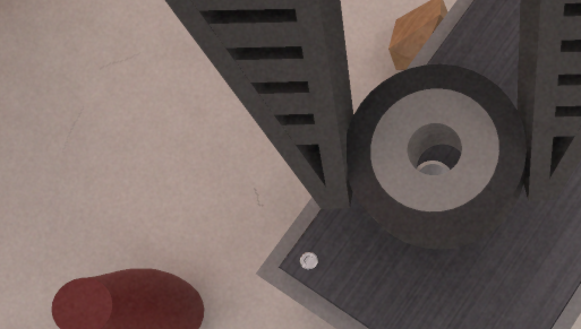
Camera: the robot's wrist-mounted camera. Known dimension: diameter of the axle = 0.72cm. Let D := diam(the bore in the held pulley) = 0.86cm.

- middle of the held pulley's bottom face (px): [441, 168]
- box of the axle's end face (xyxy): [416, 163, 448, 195]
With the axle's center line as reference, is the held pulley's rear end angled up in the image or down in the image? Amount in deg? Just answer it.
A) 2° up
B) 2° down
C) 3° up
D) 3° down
C
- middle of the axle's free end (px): [432, 179]
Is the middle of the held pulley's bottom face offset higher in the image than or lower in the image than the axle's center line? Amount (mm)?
higher, 1.6 mm
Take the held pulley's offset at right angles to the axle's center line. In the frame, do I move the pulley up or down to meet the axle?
down
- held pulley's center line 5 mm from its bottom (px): [438, 158]
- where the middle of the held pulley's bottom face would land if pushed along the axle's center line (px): [441, 170]
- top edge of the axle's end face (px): [432, 163]
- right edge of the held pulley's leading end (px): [525, 166]
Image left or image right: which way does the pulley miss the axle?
Image right
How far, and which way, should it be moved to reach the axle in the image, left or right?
1.5 mm left
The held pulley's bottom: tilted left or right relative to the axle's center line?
right
